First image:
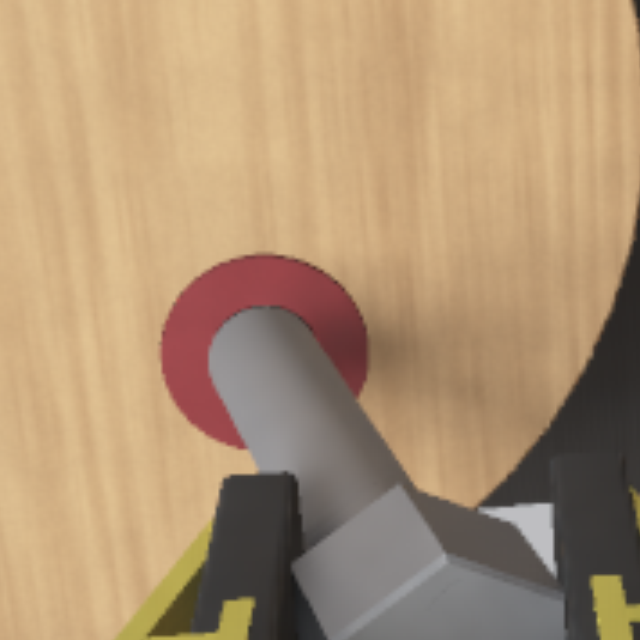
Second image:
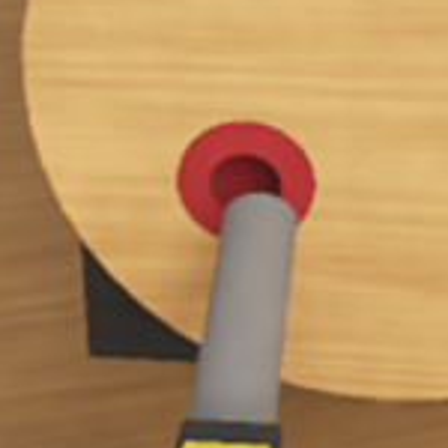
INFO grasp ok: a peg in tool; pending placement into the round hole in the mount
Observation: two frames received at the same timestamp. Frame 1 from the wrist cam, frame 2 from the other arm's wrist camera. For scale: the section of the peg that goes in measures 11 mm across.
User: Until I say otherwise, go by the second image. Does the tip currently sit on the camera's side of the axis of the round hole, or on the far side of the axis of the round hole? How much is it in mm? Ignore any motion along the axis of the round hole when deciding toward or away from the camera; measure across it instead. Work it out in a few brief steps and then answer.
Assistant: The second image: tip at [260, 221], round hole at [245, 185]
The first image: tip at [263, 358], round hole at [265, 356]
Let g be the gap along the axis, d the offset away from the second image's camera, and s the offset to the right in the second image
s ≈ 3.3 mm
In the second image it looks 4.7 mm out along the axis: 0.55 g + 0.84 d - 0.01 s = 4.7
In the first image it looks -0.3 mm across the axis (right is positive): 0.99 d + 0.11 s = -0.3
Solving: g = 9.6 mm, d = -0.7 mm
Answer: Camera's side, 0.7 mm
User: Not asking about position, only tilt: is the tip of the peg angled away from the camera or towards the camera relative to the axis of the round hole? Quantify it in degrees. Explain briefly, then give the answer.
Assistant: If it were straight, the peg would be seen about 34° from end-on
It's seen about 45° from end-on
Its back end leans 45 - 34 = 11° away from the camera, so its tip points towards the camera
Answer: Towards, 11°
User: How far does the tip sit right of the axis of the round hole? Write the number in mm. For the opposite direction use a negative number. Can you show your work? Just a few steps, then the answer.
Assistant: Tip at [260, 221], round hole at [245, 185]
Gap along the axis ≈ 9.6 mm
Pushed straight in, it lands at [267, 186]
Its miss has a component of 21.2 px right
Scale that way ≈ 6.49 px/mm
Offset = 21.2 / 6.49 = 3.3 mm
Answer: 3.3
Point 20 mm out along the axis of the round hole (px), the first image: [268, 428]
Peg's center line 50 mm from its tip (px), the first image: [385, 564]
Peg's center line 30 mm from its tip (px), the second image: [236, 387]
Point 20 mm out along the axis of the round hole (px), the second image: [229, 262]
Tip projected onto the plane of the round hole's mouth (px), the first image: [261, 326]
